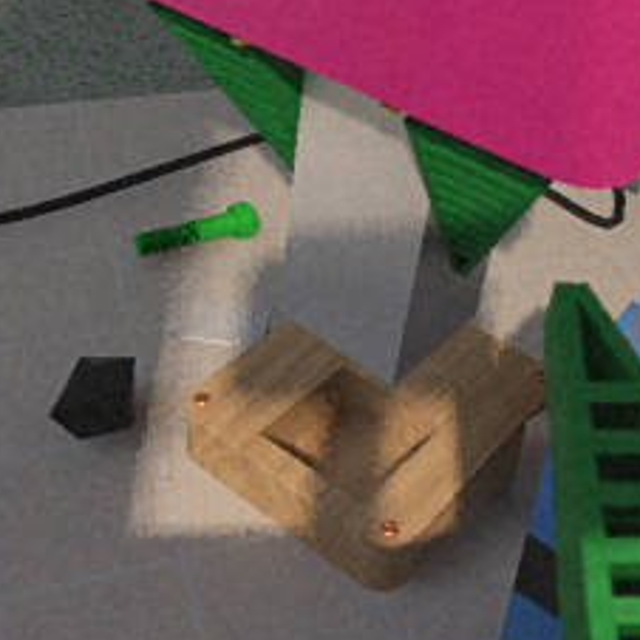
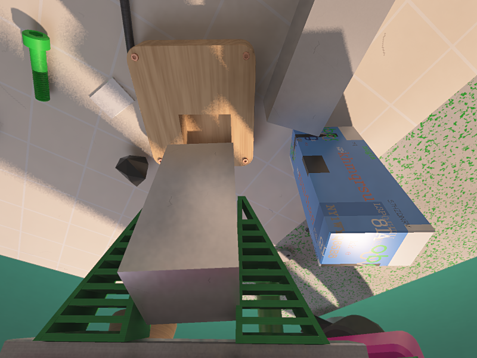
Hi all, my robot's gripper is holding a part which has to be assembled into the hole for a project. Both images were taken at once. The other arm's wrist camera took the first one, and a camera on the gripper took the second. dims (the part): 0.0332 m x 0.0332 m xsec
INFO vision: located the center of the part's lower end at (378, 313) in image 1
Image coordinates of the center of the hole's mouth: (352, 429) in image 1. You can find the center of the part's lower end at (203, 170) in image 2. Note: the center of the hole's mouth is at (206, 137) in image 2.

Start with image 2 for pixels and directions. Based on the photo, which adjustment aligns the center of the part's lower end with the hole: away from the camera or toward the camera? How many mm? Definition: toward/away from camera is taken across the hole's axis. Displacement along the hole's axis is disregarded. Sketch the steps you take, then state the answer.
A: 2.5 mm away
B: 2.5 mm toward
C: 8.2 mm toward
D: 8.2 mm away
Image 2: tip at (203, 170), hole at (206, 137)
Image 1: tip at (378, 313), hole at (352, 429)
Let g be the gap along the axis, d the offset away from image 2's camera, and s the offset to the right in image 2
s ≈ 2.4 mm
In image 2 it looks 17.6 mm out along the axis: 0.5 g + 0.87 d - 0.01 s = 17.6
In image 1 it looks 27.1 mm out along the axis: 0.69 g - 0.46 d - 0.56 s = 27.1
Solving: g = 39.6 mm, d = -2.5 mm
Final answer: A
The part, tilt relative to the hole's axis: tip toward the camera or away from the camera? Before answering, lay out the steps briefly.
If it were straight, the part would be seen about 37° from end-on
It's seen about 35° from end-on
Its back end leans 37 - 35 = 2° toward the camera, so its tip points away from the camera
Final answer: Away
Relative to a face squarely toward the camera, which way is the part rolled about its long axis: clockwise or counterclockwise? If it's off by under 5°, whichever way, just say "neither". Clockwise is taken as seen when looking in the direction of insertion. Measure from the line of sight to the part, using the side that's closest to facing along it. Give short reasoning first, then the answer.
Across its tip, its midline runs from (173, 171) to (234, 169)
Square to the camera, that would run from (172, 166) to (233, 174)
So it's rolled about 12° counterclockwise
Final answer: Counterclockwise
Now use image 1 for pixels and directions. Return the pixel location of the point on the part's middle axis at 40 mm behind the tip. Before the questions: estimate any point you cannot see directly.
(404, 172)
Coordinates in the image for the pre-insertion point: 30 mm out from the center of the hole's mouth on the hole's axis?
(360, 342)
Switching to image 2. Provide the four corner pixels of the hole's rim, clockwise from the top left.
(178, 114), (230, 114), (232, 158), (186, 158)
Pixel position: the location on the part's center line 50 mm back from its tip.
(194, 245)
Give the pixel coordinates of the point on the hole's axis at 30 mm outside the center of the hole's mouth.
(201, 162)
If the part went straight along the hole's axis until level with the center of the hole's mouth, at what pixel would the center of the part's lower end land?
(211, 135)
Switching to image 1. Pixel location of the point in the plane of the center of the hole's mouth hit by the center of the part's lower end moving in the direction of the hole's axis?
(365, 431)
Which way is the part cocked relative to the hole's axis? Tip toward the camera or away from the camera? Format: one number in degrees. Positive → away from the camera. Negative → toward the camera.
1
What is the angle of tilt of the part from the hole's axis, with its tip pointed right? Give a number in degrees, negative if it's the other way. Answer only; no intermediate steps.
-3
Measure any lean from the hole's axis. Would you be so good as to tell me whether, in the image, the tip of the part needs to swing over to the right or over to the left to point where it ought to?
It needs to swing 3° over to the right.
